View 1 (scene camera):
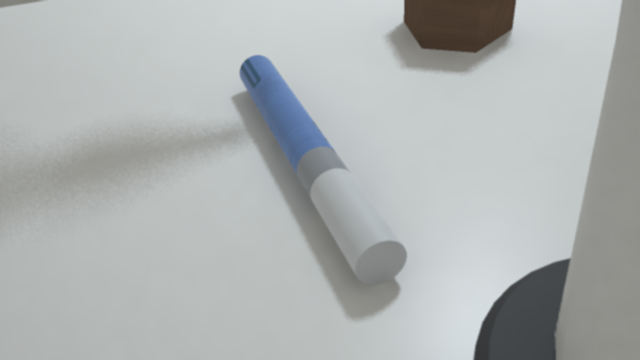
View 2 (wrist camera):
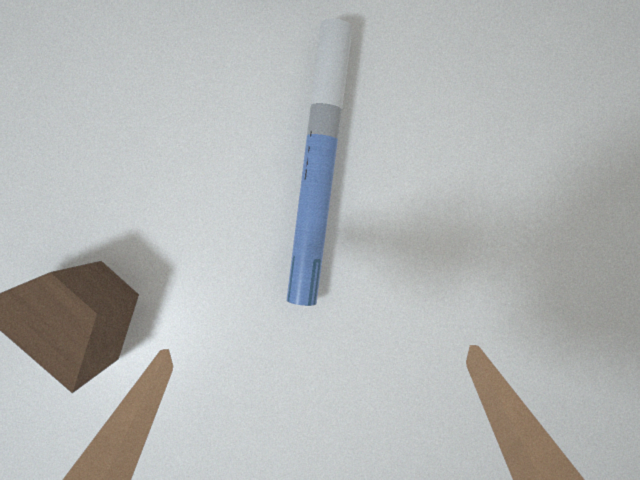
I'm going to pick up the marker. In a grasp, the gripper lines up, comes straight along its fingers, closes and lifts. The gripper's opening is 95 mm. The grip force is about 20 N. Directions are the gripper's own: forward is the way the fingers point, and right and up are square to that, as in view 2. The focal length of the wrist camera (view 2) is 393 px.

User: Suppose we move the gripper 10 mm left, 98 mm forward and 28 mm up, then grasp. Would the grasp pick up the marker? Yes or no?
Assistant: Yes
